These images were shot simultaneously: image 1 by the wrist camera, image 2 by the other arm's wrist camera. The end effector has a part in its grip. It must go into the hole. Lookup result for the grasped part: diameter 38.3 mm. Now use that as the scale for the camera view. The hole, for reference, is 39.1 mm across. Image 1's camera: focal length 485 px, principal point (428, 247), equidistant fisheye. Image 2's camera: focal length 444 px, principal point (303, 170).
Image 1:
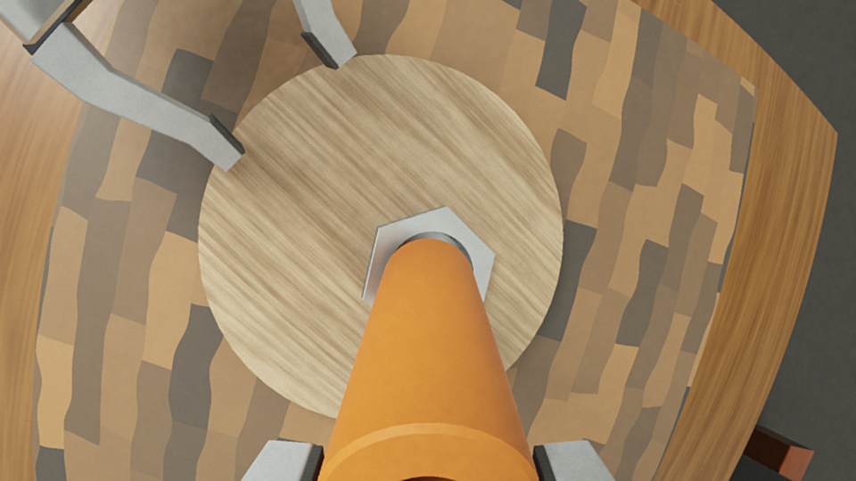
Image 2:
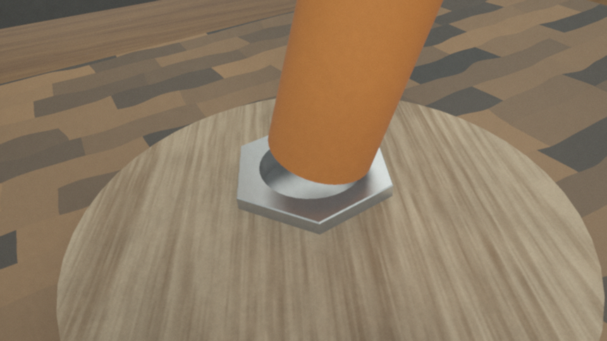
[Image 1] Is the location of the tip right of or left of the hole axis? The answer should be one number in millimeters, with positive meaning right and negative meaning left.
-3.5
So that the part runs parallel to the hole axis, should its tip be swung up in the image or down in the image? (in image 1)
down
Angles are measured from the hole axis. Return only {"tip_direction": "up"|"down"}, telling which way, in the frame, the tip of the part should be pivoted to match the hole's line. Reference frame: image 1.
{"tip_direction": "down"}
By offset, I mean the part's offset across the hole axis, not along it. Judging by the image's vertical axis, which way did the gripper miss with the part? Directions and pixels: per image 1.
Down
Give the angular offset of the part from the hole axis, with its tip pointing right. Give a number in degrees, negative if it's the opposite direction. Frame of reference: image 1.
14
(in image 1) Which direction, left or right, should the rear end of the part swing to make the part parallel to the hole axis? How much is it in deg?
right, 14 deg
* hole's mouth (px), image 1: (431, 276)
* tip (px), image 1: (428, 283)
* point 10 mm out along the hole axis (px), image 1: (437, 279)
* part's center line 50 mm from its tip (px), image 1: (428, 329)
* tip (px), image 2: (320, 146)
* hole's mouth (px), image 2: (311, 163)
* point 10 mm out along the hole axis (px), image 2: (310, 141)
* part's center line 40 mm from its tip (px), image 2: (353, 45)
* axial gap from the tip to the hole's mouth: 8.4 mm
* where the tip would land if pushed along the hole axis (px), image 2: (321, 165)
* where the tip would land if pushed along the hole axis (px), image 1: (423, 280)
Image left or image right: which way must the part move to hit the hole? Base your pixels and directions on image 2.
Image left
